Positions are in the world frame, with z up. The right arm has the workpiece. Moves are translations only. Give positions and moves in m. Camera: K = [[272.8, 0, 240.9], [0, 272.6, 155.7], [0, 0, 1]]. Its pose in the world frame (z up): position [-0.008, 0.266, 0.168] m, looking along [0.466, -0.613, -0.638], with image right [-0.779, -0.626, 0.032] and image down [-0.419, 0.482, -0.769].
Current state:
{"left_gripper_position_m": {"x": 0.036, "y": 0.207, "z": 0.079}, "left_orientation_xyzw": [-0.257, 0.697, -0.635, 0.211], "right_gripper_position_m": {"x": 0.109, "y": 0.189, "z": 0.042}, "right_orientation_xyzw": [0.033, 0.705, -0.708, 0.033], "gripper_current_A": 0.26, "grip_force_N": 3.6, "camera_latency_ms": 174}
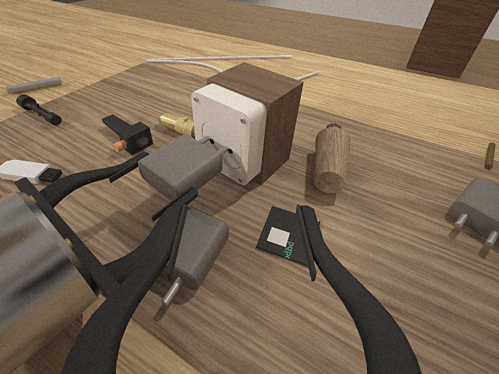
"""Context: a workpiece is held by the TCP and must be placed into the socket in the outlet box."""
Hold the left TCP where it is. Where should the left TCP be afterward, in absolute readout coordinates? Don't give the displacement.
{"x": 0.036, "y": 0.207, "z": 0.079}
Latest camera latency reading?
174 ms
